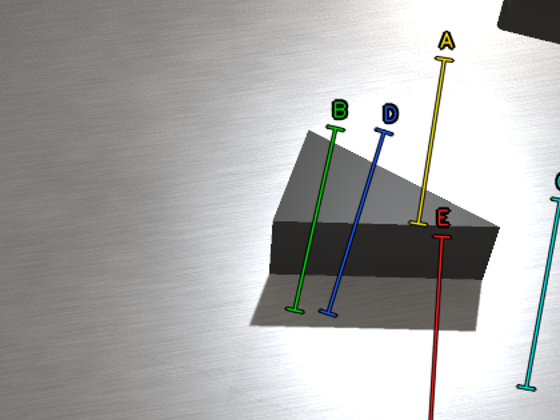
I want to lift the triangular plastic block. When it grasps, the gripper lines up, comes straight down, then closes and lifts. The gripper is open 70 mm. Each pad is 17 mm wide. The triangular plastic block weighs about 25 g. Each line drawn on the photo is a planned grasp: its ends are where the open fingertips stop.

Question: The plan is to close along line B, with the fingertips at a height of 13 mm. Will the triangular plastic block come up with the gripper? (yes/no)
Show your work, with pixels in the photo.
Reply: Open fingertips: [294, 310] and [335, 128]
Way in: clear.
The fingers overlap it by 12 mm from their tips.
Width at the pads: 35 mm
Once gripped, the pads press on it about 5° from head-on.
Weight: about 25 g
Center of mass: [354, 219], 13 mm horizontally from the middle of where it's gripped
The pads can hold that.
Answer: yes
